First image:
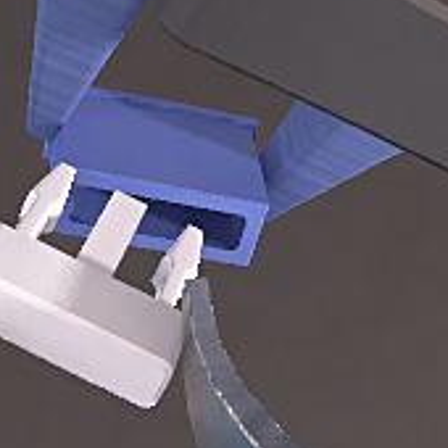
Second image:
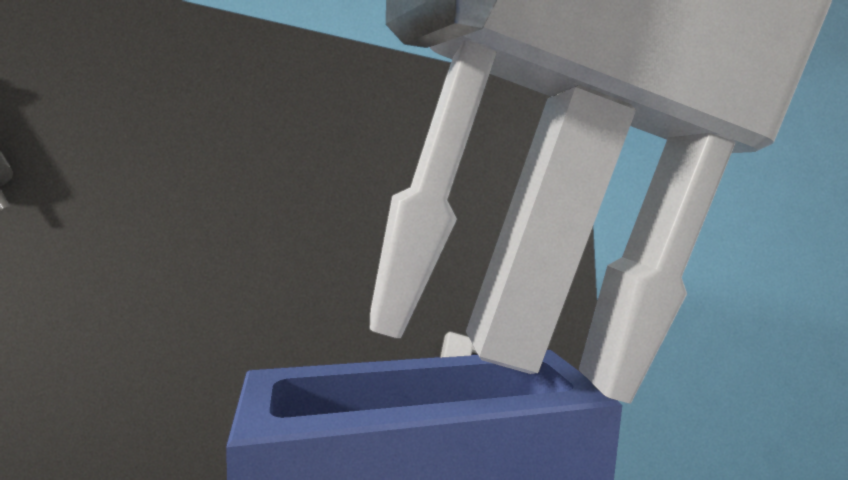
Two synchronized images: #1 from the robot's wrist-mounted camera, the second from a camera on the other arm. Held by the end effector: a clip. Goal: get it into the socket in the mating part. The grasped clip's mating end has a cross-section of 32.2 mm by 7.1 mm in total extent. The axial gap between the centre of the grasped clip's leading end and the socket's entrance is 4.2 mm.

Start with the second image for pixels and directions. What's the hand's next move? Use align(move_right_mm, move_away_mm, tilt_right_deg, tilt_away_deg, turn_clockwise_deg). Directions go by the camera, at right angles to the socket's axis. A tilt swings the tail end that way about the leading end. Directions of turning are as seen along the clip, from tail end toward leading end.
align(-7.6, 0.0, -16, -4, -9)
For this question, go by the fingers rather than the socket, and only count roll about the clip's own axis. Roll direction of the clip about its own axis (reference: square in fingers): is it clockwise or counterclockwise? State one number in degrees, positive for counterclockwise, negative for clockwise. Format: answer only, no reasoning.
-21
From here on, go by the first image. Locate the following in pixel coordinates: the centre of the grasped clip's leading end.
x=125, y=211
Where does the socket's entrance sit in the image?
x=157, y=218
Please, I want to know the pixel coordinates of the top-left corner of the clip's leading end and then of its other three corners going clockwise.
x=60, y=161, x=204, y=231, x=188, y=261, x=47, y=192
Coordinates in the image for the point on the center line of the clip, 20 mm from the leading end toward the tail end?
x=97, y=263
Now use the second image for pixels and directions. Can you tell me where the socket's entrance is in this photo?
x=427, y=384
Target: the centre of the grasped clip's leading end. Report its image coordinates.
x=498, y=355
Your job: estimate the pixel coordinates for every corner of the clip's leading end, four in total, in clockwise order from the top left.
x=370, y=308, x=600, y=374, x=633, y=404, x=370, y=330
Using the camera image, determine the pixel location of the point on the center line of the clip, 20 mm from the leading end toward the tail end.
x=561, y=179
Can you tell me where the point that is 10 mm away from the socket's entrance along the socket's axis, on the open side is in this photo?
x=430, y=298
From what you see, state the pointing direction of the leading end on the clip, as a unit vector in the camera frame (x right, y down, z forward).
[-0.31, 0.94, 0.11]
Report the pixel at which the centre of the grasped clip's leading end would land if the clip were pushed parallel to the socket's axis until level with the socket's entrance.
x=495, y=391
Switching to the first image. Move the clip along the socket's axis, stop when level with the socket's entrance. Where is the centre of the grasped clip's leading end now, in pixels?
x=124, y=199
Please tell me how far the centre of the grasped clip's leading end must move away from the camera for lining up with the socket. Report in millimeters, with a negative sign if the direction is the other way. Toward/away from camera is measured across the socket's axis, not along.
4.7
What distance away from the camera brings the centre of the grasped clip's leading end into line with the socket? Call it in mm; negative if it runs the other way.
4.7
